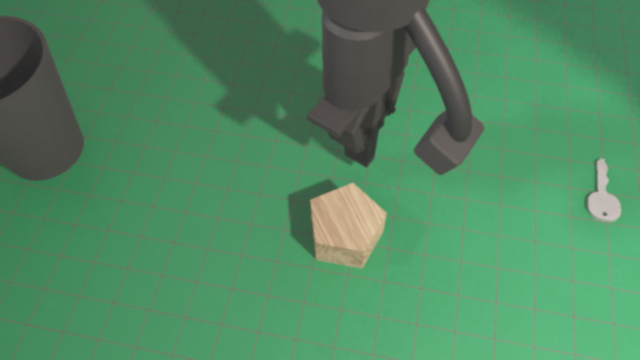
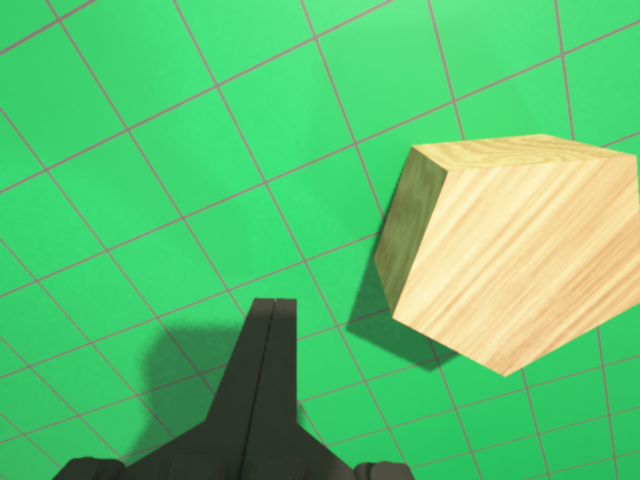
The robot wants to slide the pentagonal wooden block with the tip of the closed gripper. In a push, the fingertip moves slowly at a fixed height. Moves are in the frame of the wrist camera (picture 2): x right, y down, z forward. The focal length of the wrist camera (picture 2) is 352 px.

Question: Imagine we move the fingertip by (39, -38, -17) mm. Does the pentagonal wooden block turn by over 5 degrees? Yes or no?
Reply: Yes
